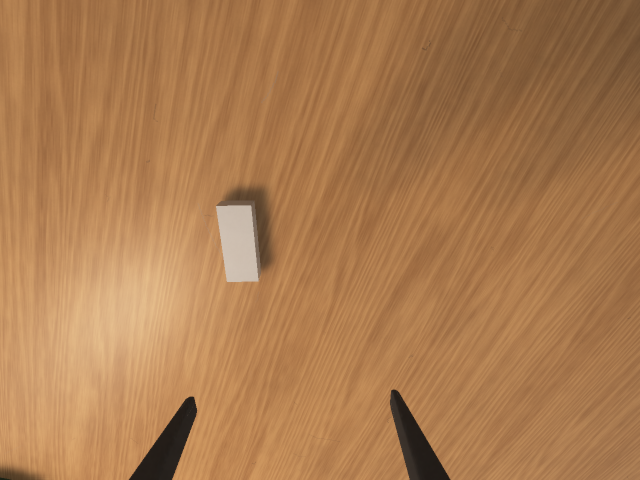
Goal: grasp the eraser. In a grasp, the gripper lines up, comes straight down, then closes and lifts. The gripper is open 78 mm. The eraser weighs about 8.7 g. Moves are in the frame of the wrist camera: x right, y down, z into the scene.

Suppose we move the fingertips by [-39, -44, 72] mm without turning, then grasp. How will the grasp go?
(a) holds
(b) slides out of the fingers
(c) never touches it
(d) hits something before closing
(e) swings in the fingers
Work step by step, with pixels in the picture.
Open fingertips: [181, 273] and [303, 270]
Their height above the table: 7 mm
Way in: clear.
The fingers overlap it by 4 mm from their tips.
Width at the pads: 19 mm
Once gripped, the pads press on it head-on.
Weight: about 8.7 g
Center of mass: [240, 242], 20 mm horizontally from the middle of where it's gripped
The pads can hold that.
Answer: a

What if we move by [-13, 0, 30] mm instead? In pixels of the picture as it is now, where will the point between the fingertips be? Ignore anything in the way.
[272, 369]

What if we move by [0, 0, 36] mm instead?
[299, 363]

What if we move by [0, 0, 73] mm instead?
[303, 340]

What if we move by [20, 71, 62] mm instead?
[335, 463]
